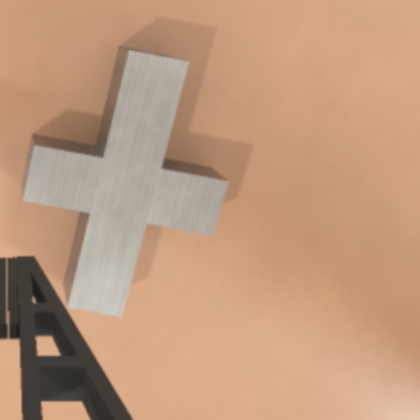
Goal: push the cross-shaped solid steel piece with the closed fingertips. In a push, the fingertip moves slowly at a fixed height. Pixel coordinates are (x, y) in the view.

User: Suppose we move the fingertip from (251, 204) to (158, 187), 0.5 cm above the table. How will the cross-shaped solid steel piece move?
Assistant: It slides along with almost no turn.
